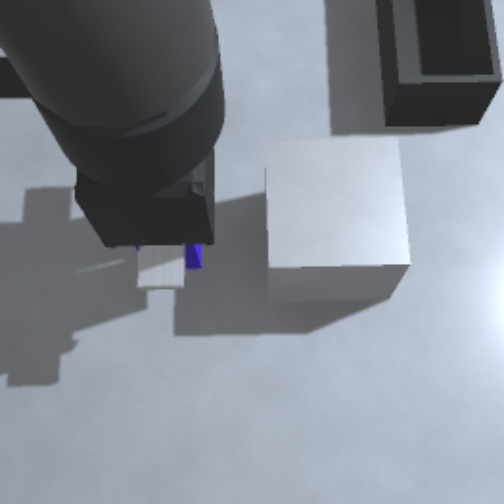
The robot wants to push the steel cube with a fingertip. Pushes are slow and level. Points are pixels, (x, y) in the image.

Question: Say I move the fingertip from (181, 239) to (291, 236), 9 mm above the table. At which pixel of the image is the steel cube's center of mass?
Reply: (329, 223)

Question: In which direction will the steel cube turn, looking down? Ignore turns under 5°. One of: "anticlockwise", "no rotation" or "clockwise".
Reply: no rotation
